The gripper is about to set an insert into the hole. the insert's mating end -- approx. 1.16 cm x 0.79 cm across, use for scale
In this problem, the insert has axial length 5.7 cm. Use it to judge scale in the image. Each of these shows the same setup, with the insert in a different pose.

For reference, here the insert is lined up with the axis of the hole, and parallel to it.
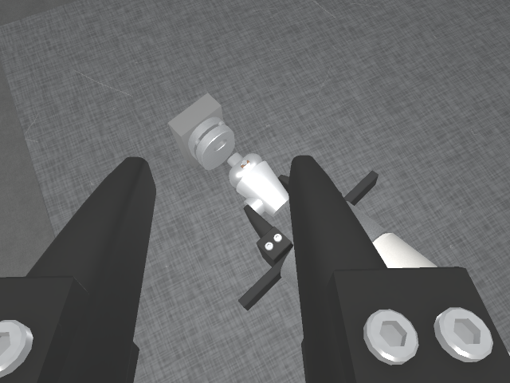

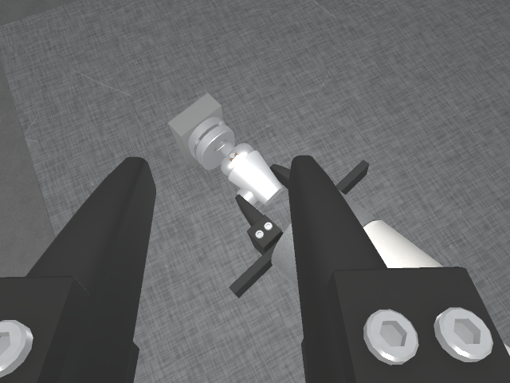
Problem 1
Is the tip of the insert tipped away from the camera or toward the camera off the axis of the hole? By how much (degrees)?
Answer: 0°
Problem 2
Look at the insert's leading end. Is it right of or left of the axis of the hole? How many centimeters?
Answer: Right, 0.17 cm
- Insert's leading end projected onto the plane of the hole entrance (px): (221, 143)
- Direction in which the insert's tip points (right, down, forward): [-0.68, -0.70, 0.22]

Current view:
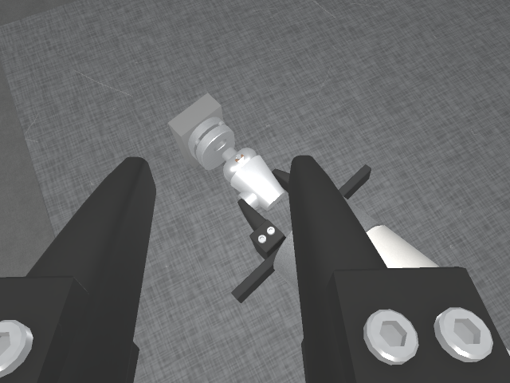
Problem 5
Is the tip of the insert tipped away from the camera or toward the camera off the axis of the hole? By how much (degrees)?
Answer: 0°
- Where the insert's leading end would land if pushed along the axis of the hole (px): (220, 145)
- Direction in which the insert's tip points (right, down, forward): [-0.68, -0.70, 0.22]

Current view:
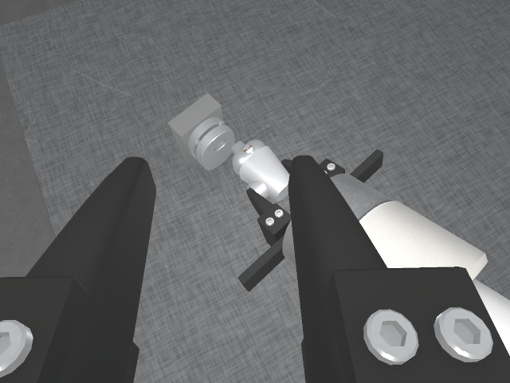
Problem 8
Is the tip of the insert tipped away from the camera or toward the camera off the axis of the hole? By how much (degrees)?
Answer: Away, 8°
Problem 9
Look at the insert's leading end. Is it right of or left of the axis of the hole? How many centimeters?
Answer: Right, 0.88 cm
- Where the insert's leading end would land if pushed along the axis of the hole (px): (228, 138)
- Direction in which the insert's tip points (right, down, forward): [-0.67, -0.65, 0.36]

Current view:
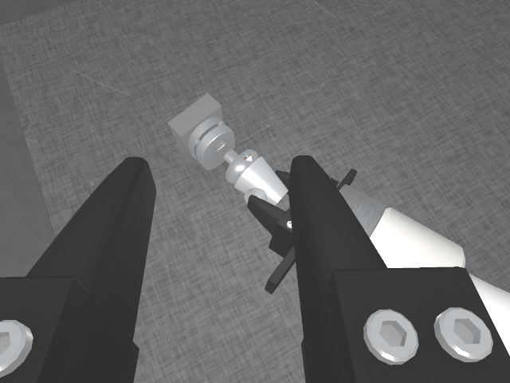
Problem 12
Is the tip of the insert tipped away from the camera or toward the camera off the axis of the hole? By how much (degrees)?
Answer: Toward, 8°
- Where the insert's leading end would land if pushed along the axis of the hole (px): (220, 146)
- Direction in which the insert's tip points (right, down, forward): [-0.74, -0.66, 0.09]

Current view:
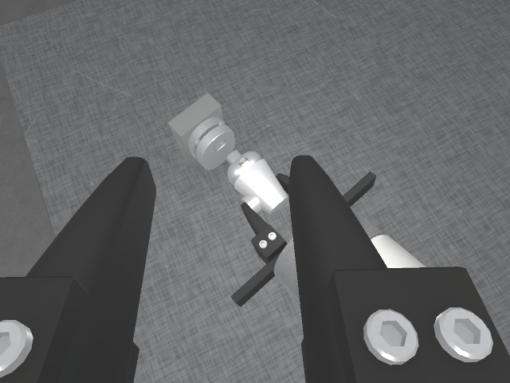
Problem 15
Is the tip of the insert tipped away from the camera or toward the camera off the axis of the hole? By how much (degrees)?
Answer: Away, 1°
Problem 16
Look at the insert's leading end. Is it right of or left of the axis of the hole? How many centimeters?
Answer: Right, 0.11 cm
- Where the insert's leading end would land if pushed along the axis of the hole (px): (221, 144)
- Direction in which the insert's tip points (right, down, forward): [-0.66, -0.72, 0.23]

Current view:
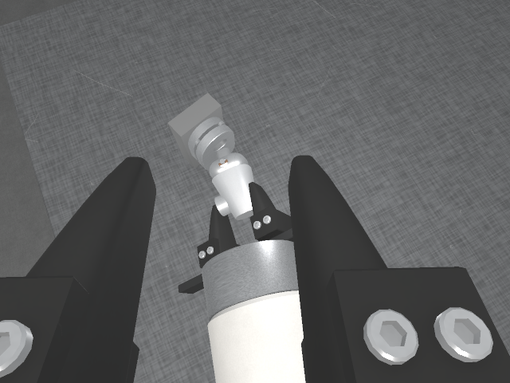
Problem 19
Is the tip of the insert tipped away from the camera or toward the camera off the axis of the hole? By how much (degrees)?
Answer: Away, 6°
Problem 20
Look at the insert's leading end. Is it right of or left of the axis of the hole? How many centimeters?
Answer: Left, 0.22 cm
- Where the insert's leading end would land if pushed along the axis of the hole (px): (218, 147)
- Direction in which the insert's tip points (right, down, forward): [-0.37, -0.88, 0.29]

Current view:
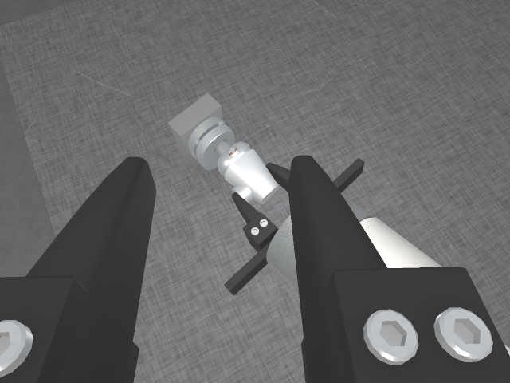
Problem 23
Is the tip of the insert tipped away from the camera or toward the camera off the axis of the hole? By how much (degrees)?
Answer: 0°
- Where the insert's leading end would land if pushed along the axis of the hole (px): (220, 145)
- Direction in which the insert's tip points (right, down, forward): [-0.68, -0.70, 0.22]
